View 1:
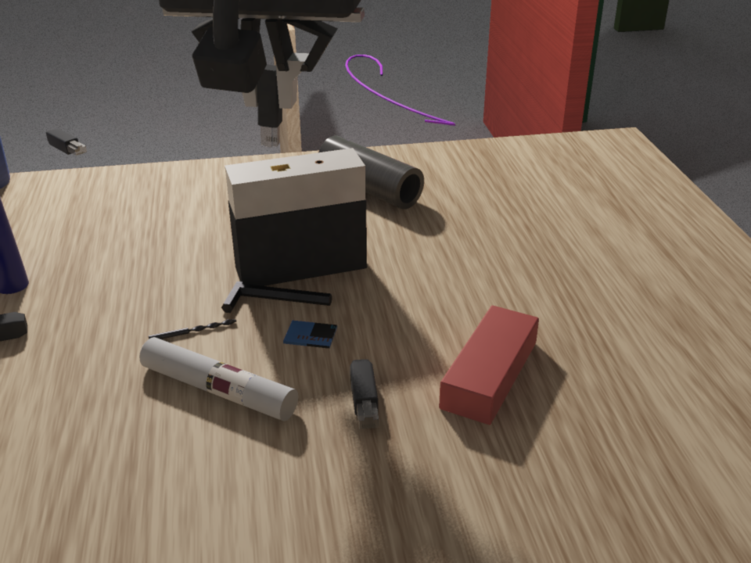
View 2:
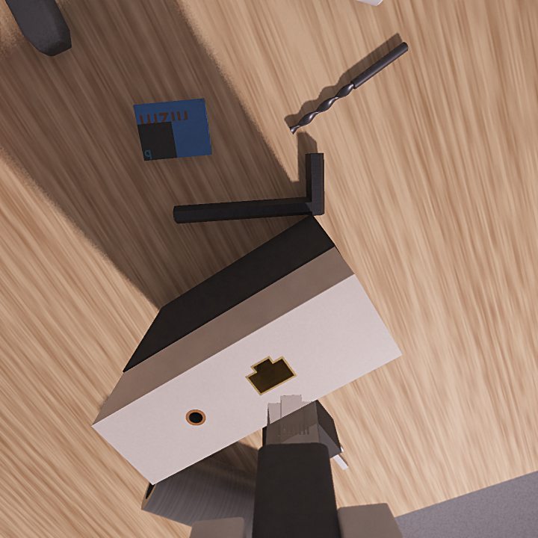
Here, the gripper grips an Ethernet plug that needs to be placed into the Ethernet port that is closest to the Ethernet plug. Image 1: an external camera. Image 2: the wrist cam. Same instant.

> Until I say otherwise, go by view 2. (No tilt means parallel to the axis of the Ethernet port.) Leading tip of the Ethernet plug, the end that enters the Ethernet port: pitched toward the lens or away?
Toward the lens
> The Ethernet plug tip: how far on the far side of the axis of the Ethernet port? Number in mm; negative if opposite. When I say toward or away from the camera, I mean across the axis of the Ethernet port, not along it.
-2.9
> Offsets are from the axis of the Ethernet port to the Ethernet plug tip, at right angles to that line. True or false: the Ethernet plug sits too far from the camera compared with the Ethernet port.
False
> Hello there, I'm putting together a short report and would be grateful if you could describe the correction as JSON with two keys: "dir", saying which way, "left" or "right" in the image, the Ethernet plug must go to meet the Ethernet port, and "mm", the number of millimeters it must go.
{"dir": "left", "mm": 5.0}
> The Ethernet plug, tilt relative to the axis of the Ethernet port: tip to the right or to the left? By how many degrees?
3 degrees right
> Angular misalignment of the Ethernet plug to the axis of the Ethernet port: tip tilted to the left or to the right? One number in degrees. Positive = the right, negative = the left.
3
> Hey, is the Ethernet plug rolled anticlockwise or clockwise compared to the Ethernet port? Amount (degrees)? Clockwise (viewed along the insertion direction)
27 degrees clockwise
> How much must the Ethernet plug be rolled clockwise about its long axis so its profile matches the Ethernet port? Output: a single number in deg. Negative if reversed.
-27
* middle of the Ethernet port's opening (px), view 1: (280, 167)
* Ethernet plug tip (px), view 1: (270, 144)
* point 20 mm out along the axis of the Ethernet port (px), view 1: (278, 141)
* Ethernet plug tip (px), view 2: (292, 412)
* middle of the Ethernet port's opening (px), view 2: (271, 376)
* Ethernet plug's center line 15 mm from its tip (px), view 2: (294, 466)
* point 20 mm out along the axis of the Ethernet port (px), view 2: (273, 427)
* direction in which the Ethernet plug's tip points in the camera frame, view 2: [0.03, -0.37, 0.93]
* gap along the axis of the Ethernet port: 18.7 mm
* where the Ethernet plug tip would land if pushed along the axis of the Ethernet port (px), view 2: (287, 366)
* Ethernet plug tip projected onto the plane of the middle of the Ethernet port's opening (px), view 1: (272, 168)
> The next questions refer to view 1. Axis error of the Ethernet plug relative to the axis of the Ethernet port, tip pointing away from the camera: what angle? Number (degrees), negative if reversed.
-1
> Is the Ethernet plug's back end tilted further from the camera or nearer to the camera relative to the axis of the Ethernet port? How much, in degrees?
1 degree further
